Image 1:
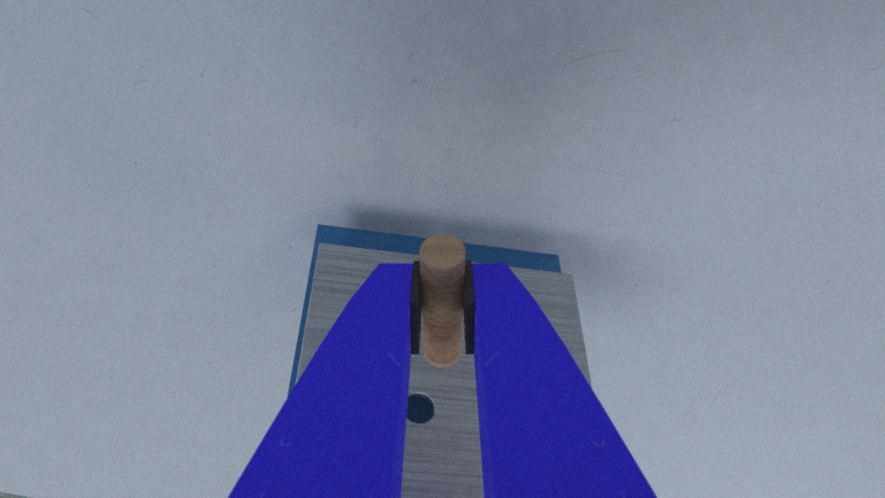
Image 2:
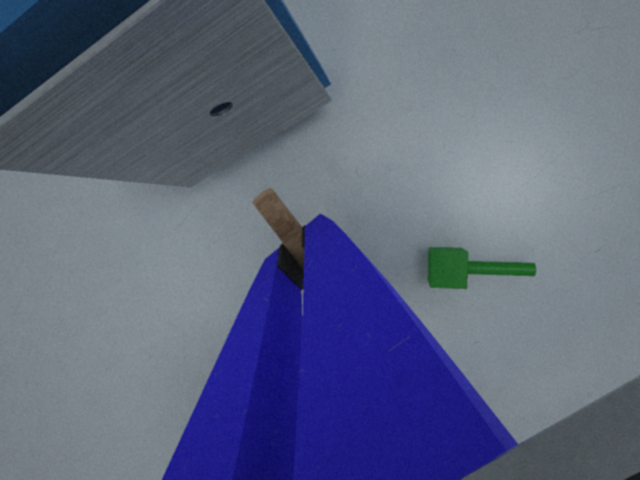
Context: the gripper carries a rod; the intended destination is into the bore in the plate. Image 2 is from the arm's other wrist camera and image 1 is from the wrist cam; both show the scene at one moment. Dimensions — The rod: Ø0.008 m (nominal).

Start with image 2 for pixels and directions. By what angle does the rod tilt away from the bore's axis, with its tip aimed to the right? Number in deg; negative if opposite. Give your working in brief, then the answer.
Tip at (262, 195)
20 mm back along its center line: (300, 245)
If it were straight, that would be at (290, 251)
The difference has a component of 11.3 px to the right
At about 3.16 px/mm, that's 11.3 / 3.16 = 3.6 mm
Its rear end leans asin(3.6 / 20) = 10° that way, so its tip points to the left
=> -10
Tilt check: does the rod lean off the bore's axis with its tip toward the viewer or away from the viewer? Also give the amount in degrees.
4 degrees away
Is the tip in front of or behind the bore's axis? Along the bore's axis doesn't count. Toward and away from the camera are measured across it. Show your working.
Image 2: tip at (262, 195), bore at (221, 110)
Image 1: tip at (442, 351), bore at (418, 407)
Let g be the gap along the axis, d the offset away from image 2's camera, and s the offset to the right in image 2
s ≈ -0.9 mm
In image 2 it looks 28.1 mm out along the axis: 0.91 g + 0.41 d = 28.1
In image 1 it looks 12.6 mm out along the axis: 0.48 g + 0.88 d + 0.02 s = 12.6
Solving: g = 32.4 mm, d = -3.3 mm
=> in front
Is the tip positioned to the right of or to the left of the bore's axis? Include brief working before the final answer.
Tip at (262, 195), bore at (221, 110)
Gap along the axis ≈ 32.2 mm
Pushed straight in, it lands at (217, 107)
Its miss has a component of 2.9 px to the left
Scale that way ≈ 3.08 px/mm
Offset = 2.9 / 3.08 = 0.9 mm
=> left
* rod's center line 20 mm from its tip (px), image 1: (442, 294)
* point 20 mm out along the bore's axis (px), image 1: (432, 367)
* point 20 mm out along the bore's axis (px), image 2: (249, 163)
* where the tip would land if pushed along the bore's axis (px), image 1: (418, 419)
